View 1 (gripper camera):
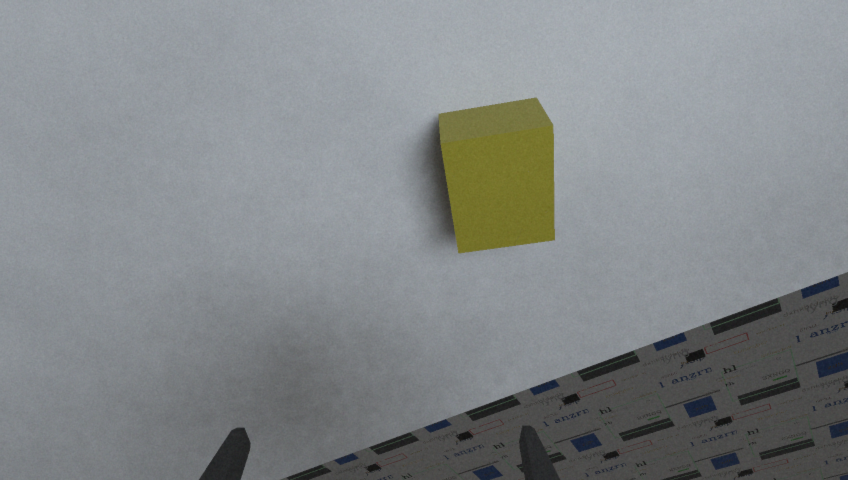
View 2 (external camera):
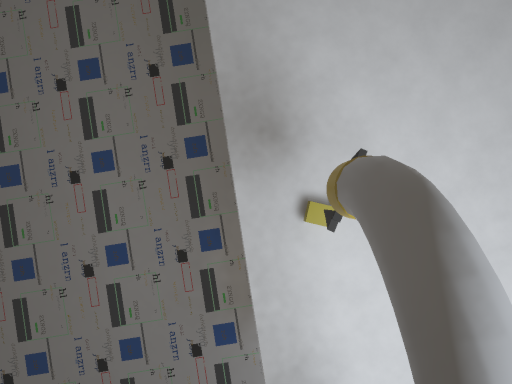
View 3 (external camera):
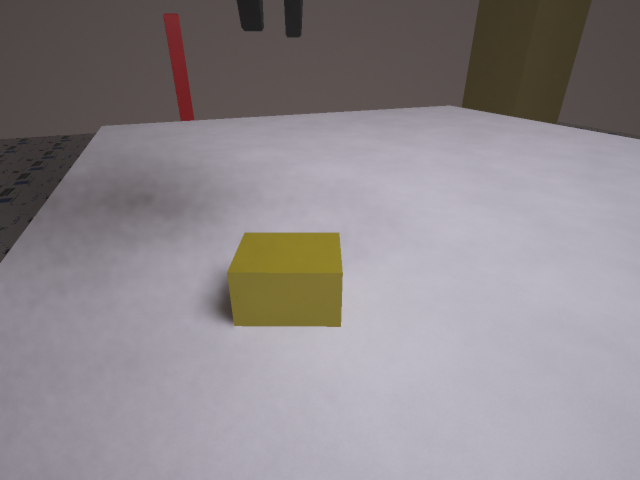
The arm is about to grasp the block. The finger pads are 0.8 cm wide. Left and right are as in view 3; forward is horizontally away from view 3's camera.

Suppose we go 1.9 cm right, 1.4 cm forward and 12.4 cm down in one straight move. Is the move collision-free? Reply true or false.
false
